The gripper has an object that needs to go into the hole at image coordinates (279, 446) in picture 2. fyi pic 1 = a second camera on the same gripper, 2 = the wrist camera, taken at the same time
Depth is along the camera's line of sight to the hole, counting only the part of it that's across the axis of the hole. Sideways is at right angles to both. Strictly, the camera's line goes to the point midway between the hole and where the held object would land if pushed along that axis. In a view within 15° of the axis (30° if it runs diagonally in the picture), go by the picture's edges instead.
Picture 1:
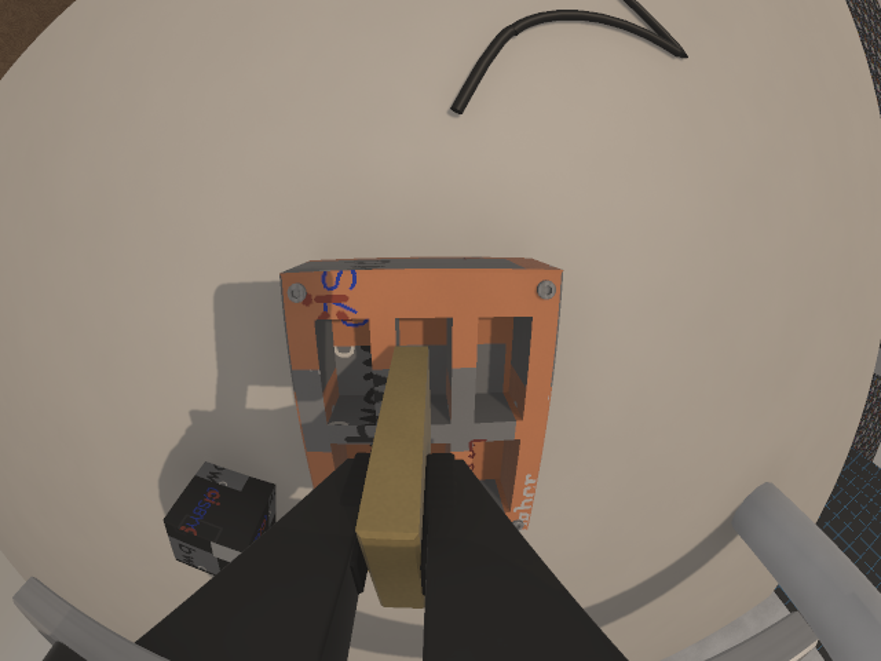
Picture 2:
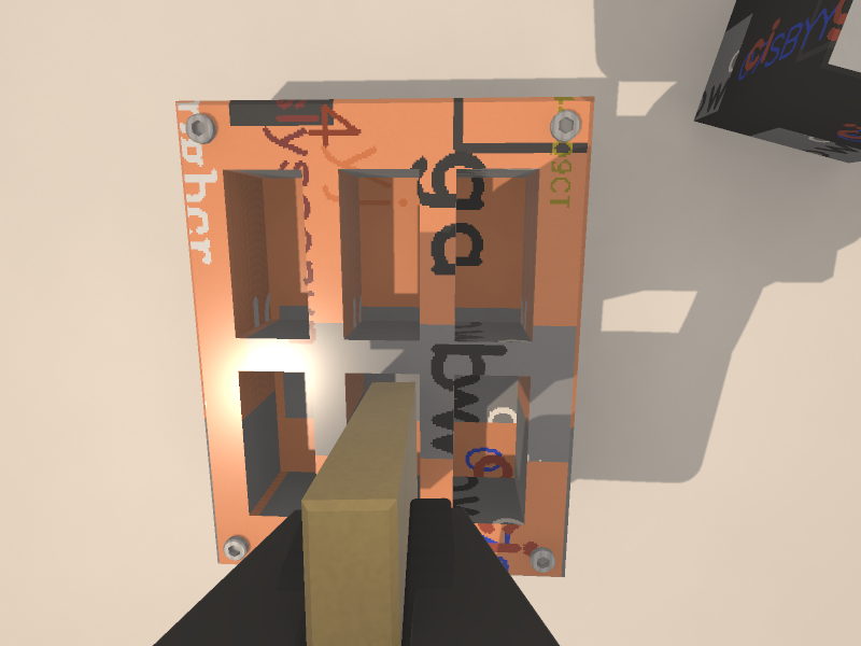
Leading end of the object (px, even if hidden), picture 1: [414, 387]
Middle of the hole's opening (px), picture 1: [502, 372]
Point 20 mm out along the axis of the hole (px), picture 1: [519, 404]
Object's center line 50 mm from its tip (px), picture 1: [399, 538]
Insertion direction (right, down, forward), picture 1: [-0.06, -0.29, 0.95]
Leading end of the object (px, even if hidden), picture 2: [395, 445]
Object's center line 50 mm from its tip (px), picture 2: [364, 588]
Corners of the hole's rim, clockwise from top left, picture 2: [238, 370], [311, 372], [318, 517], [249, 515]
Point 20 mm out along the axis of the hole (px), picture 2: [240, 494]
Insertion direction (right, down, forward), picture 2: [0.05, -0.20, 0.98]
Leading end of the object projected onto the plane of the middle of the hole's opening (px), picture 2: [397, 438]
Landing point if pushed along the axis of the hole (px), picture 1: [414, 382]
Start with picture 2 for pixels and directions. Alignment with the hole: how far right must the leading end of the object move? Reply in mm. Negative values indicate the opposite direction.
-22
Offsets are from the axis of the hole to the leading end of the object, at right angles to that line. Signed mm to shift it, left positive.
22 mm
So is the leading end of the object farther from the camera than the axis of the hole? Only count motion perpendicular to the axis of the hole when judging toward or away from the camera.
No
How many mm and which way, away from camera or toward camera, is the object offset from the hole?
15 mm toward the camera.
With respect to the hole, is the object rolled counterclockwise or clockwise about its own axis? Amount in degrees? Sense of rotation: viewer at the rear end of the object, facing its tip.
Counterclockwise, 1.2°
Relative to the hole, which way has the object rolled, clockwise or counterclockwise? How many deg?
Counterclockwise, 1.2°
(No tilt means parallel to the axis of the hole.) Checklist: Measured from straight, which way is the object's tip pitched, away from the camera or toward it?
The tip is pitched 7.8° away from the camera.
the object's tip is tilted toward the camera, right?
no
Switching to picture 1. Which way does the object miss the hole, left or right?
left
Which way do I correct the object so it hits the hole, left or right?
right
